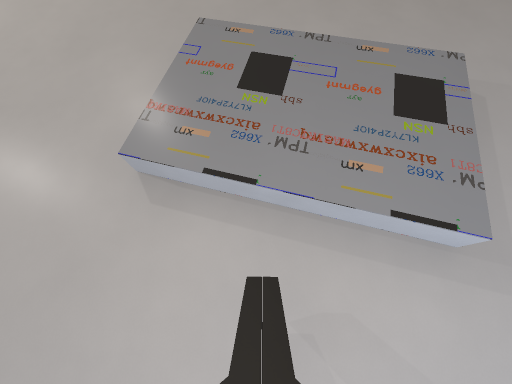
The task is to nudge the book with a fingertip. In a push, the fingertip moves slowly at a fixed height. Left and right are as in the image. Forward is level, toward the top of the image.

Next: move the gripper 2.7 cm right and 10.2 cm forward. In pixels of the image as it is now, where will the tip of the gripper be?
(300, 125)

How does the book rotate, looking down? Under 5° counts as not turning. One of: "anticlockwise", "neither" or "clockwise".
neither

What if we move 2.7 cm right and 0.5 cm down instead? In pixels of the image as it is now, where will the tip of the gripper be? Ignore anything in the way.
(314, 290)

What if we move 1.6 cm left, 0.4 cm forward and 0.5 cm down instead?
(232, 282)
